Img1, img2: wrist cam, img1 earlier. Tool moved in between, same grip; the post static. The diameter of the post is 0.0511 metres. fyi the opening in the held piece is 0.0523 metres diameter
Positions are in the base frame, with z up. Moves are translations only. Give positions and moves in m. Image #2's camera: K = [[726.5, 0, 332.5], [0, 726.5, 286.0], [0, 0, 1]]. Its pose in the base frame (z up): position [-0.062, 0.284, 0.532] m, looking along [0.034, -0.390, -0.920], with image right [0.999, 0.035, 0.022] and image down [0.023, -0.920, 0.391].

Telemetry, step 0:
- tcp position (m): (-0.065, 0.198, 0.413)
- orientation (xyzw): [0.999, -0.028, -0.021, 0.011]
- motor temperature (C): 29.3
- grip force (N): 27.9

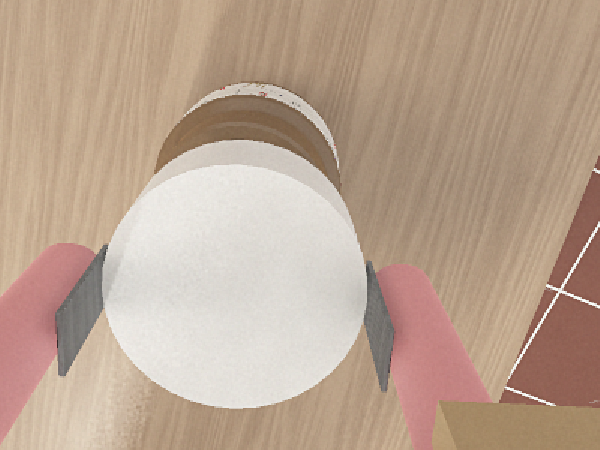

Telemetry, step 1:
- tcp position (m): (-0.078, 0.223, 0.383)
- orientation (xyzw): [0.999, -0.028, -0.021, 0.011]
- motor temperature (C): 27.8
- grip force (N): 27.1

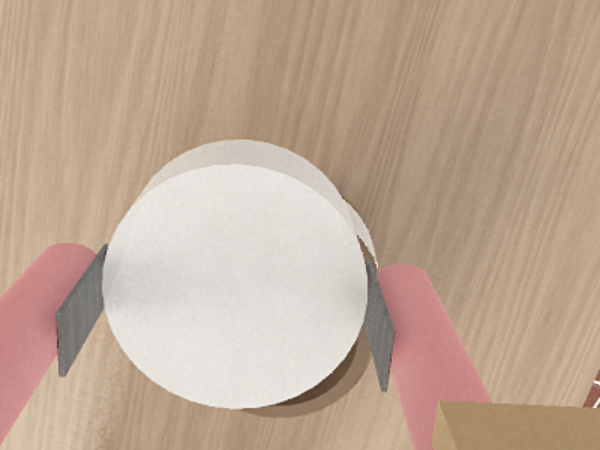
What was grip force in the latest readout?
27.1 N
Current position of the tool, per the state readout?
(-0.078, 0.223, 0.383)
